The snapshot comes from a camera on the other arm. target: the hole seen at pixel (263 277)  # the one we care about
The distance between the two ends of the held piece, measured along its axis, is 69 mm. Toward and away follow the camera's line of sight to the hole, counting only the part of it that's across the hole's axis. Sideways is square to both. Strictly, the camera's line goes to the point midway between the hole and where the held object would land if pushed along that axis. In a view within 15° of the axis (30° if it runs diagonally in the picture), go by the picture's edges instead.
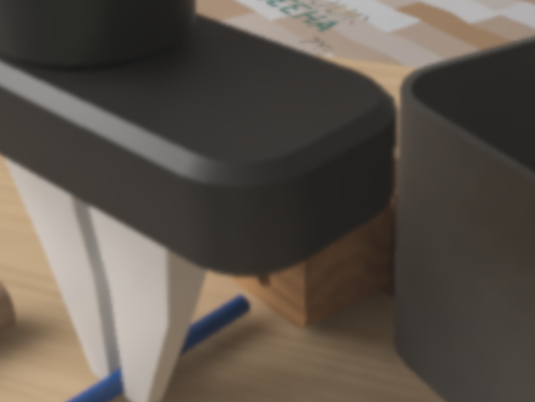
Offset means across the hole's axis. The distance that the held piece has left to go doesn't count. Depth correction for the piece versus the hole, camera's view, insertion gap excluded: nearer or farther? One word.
nearer
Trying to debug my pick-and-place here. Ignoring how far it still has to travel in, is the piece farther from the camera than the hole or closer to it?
Farther
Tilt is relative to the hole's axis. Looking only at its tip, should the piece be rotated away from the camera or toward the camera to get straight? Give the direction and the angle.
Toward the camera, 6°
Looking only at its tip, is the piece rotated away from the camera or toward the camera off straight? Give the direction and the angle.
Away from the camera, 6°
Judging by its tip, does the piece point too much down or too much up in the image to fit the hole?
up
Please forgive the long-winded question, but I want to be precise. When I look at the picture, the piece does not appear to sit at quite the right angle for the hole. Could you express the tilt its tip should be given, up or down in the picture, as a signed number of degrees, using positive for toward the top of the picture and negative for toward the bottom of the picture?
-6°
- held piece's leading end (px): (243, 303)
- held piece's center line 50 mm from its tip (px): (105, 390)
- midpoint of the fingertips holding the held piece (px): (126, 388)
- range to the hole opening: 34.2 cm
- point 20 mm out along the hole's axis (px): (205, 303)
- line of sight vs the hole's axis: 61°
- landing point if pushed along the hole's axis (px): (265, 293)
